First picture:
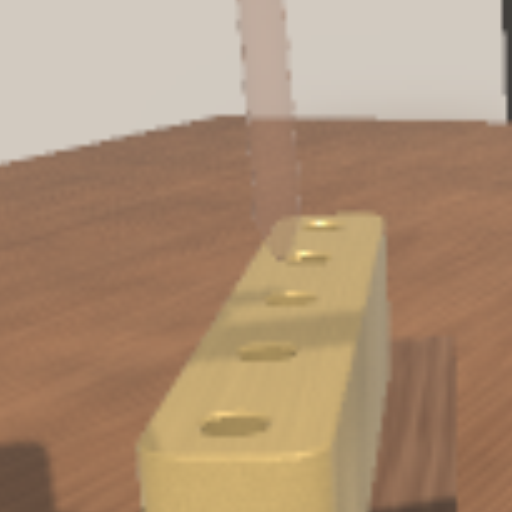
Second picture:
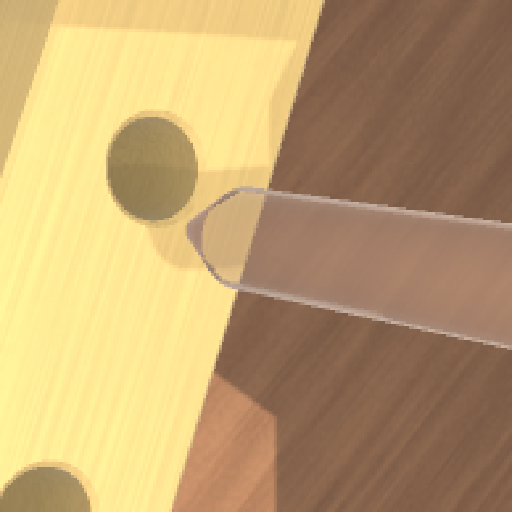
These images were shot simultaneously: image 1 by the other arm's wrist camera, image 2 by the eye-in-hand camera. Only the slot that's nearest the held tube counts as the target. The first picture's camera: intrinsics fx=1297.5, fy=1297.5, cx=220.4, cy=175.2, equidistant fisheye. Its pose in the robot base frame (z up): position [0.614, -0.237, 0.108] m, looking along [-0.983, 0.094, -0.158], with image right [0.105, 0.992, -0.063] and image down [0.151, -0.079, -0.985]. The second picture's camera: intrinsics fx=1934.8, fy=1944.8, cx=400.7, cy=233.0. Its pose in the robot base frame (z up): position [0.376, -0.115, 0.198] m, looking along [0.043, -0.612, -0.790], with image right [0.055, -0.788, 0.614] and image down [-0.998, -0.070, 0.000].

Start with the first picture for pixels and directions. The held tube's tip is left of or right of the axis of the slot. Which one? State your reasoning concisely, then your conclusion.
Tip at x=281, y=259, slot at x=290, y=299
Gap along the axis ≈ 6.4 mm
Pushed straight in, it lands at x=283, y=292
Its miss has a component of 7.2 px left
Scale that way ≈ 5.45 px/mm
Offset = 7.2 / 5.45 = 1.3 mm
Answer: Left

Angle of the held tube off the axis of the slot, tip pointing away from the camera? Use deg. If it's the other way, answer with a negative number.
-5

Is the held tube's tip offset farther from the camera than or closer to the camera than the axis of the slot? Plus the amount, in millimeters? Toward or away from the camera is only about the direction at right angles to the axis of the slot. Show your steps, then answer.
The first picture: tip at x=281, y=259, slot at x=290, y=299
The second picture: tip at x=196, y=229, slot at x=156, y=168
Let g be the gap along the axis, d the offset away from the first picture's camera, and s the offset to the right in the first picture
s ≈ -1.3 mm
In the first picture it looks 7.5 mm out along the axis: 0.97 g + 0.25 d = 7.5
In the second picture it looks 5.5 mm across the axis (down is positive): 0.96 d - 0.27 s = 5.5
Solving: g = 6.3 mm, d = 5.4 mm
Answer: Farther, 5.4 mm
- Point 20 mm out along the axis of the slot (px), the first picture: x=284, y=190
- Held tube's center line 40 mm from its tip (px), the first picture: x=264, y=42
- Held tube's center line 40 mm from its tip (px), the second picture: x=496, y=283
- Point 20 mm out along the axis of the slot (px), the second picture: x=283, y=162
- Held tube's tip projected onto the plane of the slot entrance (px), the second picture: x=158, y=229
